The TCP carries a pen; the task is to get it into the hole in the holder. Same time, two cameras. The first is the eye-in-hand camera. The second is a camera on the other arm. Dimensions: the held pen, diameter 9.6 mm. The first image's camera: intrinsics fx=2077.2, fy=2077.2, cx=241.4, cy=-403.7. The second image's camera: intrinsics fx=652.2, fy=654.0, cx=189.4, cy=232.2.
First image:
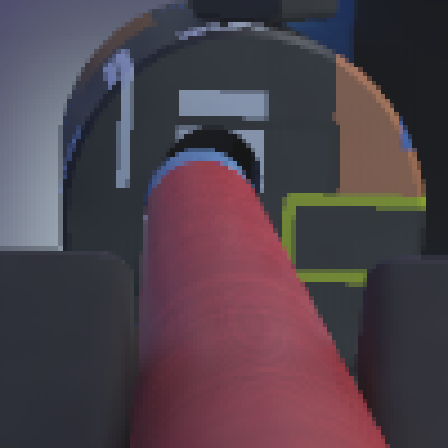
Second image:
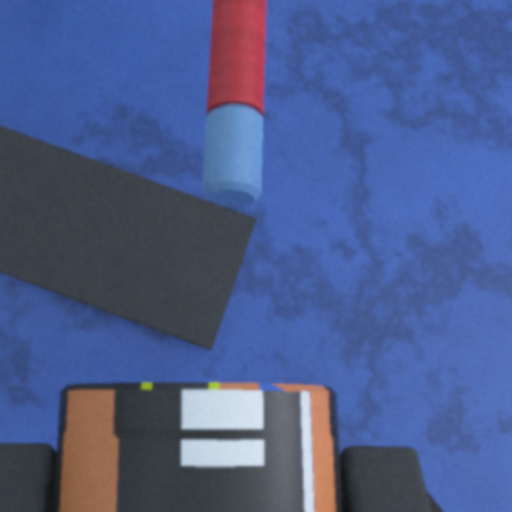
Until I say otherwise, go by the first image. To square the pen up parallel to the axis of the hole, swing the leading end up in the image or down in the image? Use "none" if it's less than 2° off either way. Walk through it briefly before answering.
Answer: Leading end at (199, 204)
50 mm back along its center line: (214, 275)
If it were straight, that would be at (250, 317)
The difference has a component of 41.5 px up in the image
At about 15.96 px/mm, that's 41.5 / 15.96 = 2.6 mm
Its rear end leans asin(2.6 / 50) = 3° that way, so its leading end points down in the image
=> up

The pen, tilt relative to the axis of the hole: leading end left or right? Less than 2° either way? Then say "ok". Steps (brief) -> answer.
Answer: Leading end at (199, 204)
50 mm back along its center line: (214, 275)
If it were straight, that would be at (250, 317)
The difference has a component of 35.7 px left
At about 15.33 px/mm, that's 35.7 / 15.33 = 2.3 mm
Its rear end leans asin(2.3 / 50) = 3° that way, so its leading end points right
=> right

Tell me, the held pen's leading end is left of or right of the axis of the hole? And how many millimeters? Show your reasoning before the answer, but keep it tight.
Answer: Leading end at (199, 204), hole at (211, 178)
Gap along the axis ≈ 29.8 mm
Pushed straight in, it lands at (180, 161)
Its miss has a component of 31.0 px left
Scale that way ≈ 9.71 px/mm
Offset = 31.0 / 9.71 = 3.2 mm
=> 3.2 mm left

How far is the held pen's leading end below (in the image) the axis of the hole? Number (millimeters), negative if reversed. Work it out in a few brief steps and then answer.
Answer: Leading end at (199, 204), hole at (211, 178)
Gap along the axis ≈ 29.8 mm
Pushed straight in, it lands at (180, 161)
Its miss has a component of 17.1 px up in the image
Scale that way ≈ 10.01 px/mm
Offset = 17.1 / 10.01 = 1.7 mm
=> -1.7
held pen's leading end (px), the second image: (231, 198)
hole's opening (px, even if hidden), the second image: (223, 387)
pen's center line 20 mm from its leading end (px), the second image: (235, 88)
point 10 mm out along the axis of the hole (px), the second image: (222, 318)
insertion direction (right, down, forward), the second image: [-0.01, 0.97, -0.26]
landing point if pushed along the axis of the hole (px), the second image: (232, 388)

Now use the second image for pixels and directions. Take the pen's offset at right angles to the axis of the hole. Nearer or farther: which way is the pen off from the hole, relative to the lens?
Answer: Farther

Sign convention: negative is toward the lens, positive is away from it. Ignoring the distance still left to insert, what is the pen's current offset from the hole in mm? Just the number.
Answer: 3.3
